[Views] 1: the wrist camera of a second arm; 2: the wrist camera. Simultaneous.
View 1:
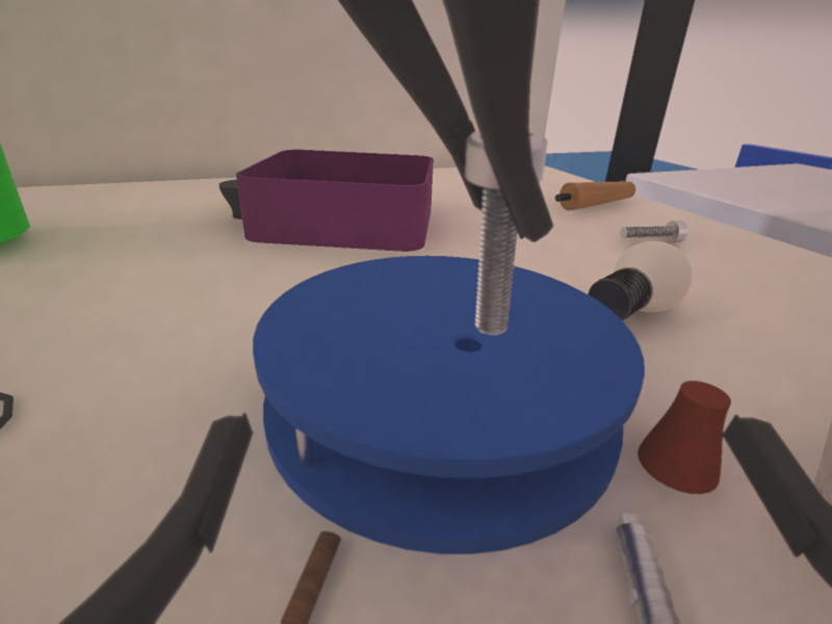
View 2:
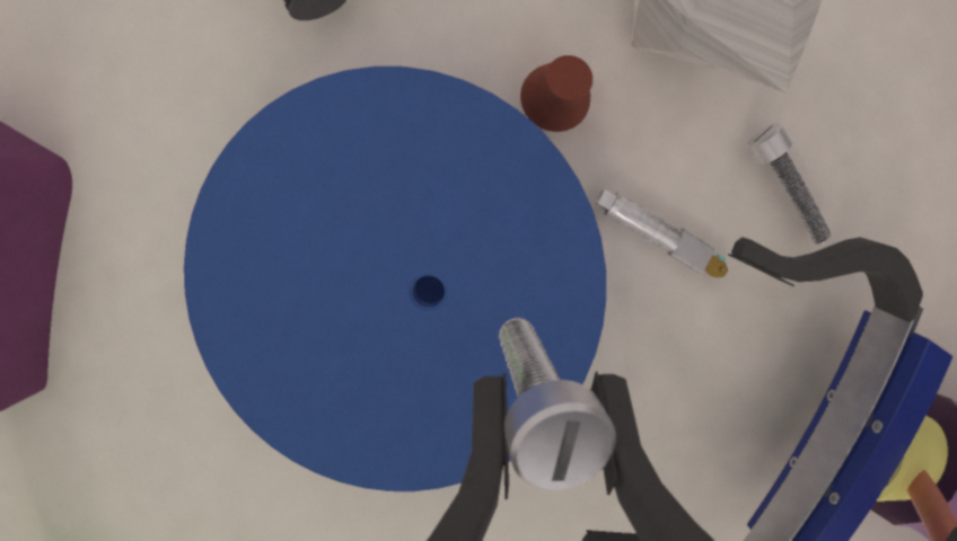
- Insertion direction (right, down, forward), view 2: [0.02, -0.15, 0.99]
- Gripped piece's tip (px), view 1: (491, 326)
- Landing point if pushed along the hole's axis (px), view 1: (483, 387)
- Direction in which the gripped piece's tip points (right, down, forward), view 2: [-0.08, -0.25, 0.97]
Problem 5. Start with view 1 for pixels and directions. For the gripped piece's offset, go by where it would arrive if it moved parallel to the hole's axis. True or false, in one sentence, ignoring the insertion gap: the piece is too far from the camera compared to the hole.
False, it is not too far from the camera.
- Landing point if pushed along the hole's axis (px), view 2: (512, 313)
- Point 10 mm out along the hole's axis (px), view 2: (424, 298)
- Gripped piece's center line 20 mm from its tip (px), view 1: (496, 268)
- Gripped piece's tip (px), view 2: (516, 333)
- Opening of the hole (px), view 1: (468, 342)
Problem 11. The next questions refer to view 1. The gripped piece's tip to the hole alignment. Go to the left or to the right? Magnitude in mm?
7.1 mm left
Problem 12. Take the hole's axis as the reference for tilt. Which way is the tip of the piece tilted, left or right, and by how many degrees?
Right, 2.1 degrees
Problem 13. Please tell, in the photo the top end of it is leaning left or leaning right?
left
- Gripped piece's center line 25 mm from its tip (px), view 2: (533, 374)
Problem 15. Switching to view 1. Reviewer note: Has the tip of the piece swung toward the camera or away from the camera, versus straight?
The tip has swung 7.5° away from the camera.
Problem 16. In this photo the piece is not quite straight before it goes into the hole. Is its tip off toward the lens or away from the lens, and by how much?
Away from the lens, 7.5°
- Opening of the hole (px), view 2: (428, 292)
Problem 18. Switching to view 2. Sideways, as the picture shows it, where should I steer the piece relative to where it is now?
Further left
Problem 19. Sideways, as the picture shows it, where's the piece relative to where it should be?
Too far right
